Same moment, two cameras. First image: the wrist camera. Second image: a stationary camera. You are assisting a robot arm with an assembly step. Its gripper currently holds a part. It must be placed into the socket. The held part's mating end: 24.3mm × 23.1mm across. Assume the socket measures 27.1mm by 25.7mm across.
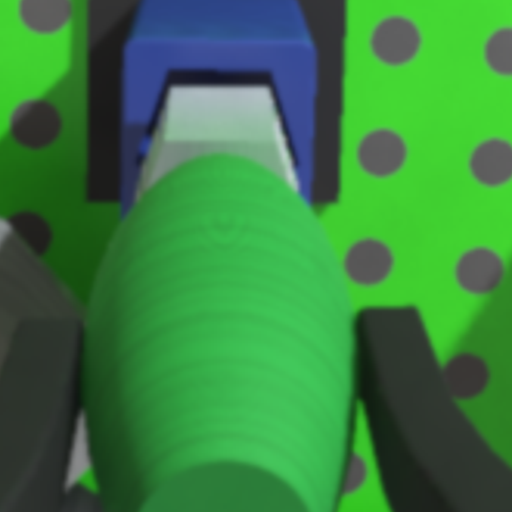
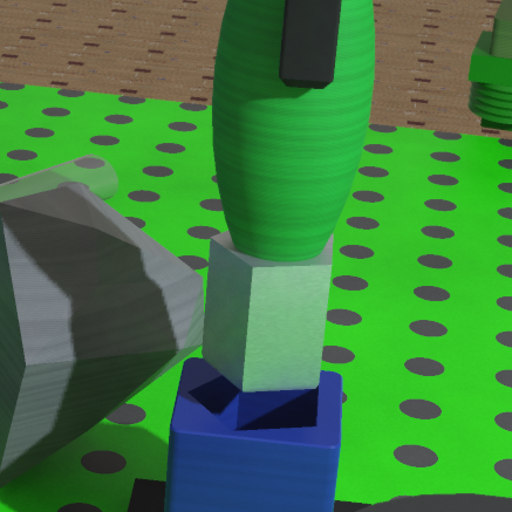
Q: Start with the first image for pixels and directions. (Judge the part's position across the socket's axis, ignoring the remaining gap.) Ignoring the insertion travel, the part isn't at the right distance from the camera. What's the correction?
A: Move it farther from the camera.
